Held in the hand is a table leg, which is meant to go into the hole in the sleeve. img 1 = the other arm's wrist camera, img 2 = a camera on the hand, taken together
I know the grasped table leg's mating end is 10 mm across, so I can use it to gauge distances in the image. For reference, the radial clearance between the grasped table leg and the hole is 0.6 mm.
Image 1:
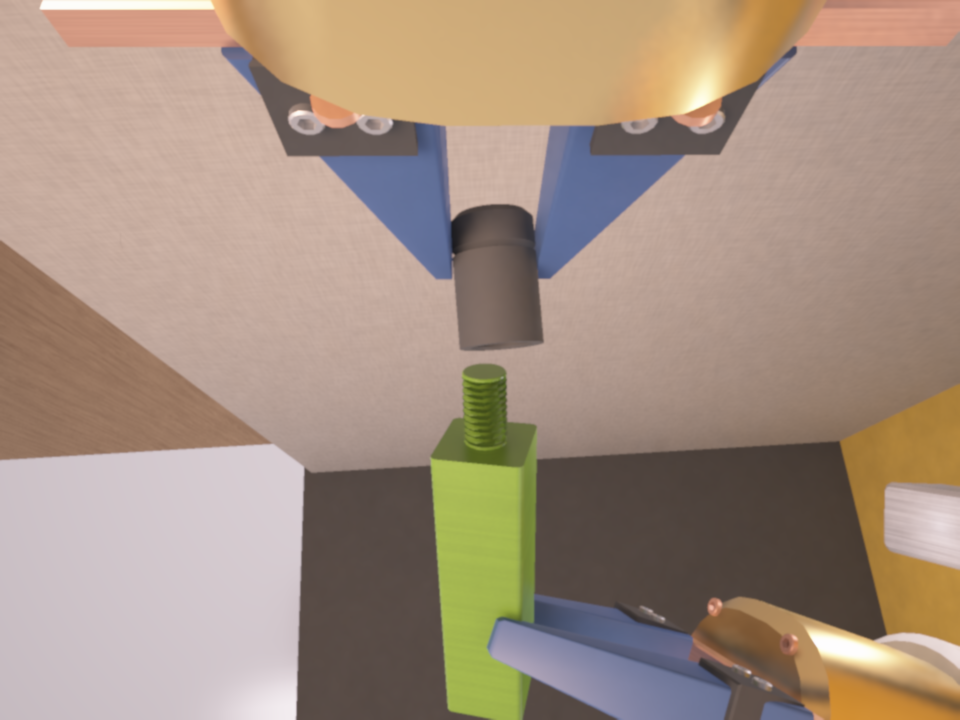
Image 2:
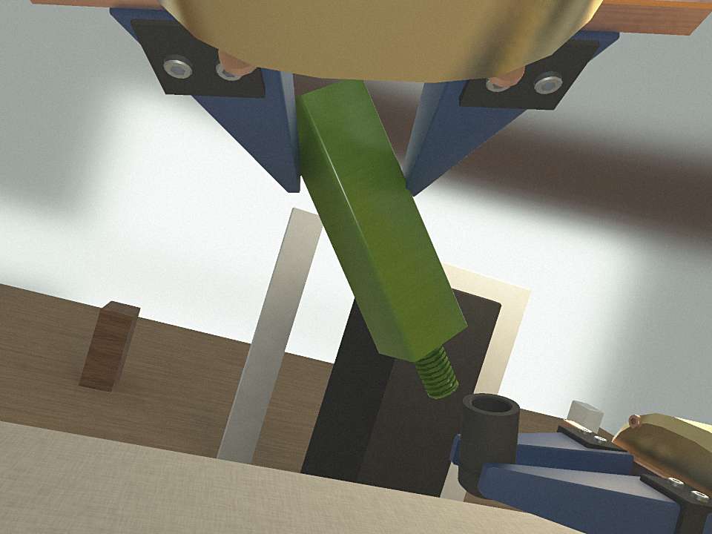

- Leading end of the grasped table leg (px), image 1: (484, 371)
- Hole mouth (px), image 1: (501, 346)
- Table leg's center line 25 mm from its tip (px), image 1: (486, 472)
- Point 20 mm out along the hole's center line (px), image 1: (510, 449)
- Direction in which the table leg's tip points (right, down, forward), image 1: [-0.02, -0.93, -0.37]
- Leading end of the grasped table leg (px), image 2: (443, 389)
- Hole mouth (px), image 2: (490, 403)
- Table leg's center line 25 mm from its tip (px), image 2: (411, 314)
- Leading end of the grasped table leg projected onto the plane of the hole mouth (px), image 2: (442, 402)
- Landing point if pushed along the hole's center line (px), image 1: (482, 353)

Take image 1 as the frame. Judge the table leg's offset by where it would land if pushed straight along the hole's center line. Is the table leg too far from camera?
Yes

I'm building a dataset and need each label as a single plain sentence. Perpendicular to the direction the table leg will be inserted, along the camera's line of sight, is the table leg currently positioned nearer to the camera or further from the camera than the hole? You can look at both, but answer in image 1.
It is positioned further from the camera.

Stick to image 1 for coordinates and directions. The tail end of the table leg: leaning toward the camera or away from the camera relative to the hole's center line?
Away

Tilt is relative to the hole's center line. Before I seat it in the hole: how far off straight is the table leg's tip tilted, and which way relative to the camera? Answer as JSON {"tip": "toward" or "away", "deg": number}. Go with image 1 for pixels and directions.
{"tip": "toward", "deg": 25}

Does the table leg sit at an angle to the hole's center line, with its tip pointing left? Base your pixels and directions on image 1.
No

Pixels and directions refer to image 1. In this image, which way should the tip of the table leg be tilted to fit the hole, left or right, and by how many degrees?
Left, 3 degrees

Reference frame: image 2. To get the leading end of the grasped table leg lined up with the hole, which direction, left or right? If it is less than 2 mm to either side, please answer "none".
Right

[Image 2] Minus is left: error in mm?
-13.9 mm
